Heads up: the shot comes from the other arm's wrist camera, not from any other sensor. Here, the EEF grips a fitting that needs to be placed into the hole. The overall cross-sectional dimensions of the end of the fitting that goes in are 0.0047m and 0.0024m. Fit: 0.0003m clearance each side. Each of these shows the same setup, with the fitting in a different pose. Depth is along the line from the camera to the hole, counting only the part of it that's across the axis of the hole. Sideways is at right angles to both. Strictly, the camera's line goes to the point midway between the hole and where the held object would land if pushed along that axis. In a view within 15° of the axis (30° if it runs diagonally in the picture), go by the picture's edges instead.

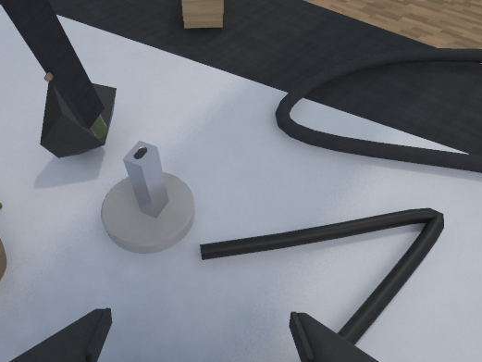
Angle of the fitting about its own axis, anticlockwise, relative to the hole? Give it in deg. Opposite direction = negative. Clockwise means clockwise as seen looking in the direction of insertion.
1
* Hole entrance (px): (140, 152)
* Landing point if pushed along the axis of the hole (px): (110, 154)

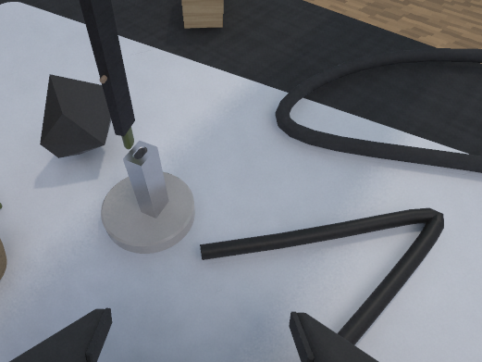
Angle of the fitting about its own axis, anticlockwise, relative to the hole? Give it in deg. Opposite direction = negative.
11
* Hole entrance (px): (140, 152)
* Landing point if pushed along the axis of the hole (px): (130, 148)

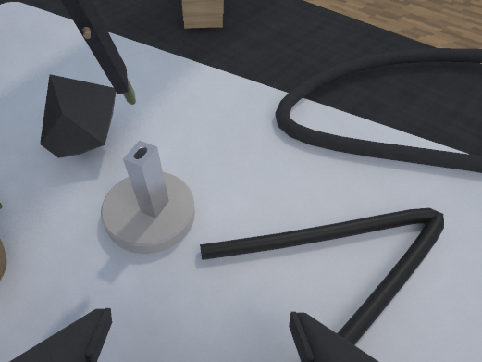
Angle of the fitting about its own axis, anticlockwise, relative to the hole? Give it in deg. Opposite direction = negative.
36
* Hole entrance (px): (140, 152)
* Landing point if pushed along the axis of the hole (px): (146, 151)

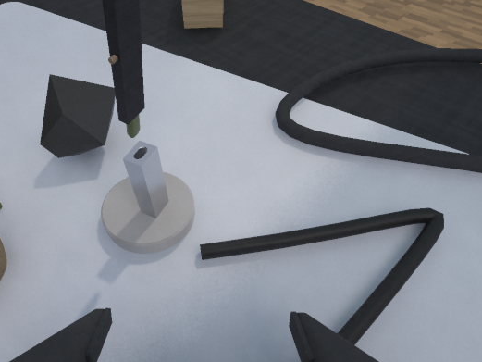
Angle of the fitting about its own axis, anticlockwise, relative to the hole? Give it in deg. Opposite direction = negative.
0
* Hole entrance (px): (140, 152)
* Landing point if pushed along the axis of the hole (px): (141, 160)

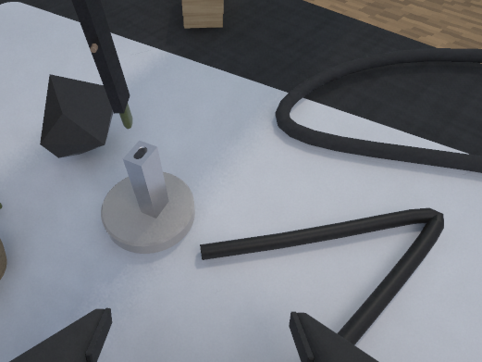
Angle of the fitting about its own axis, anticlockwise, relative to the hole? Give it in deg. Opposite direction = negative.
24
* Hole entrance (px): (140, 152)
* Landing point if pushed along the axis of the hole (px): (136, 151)
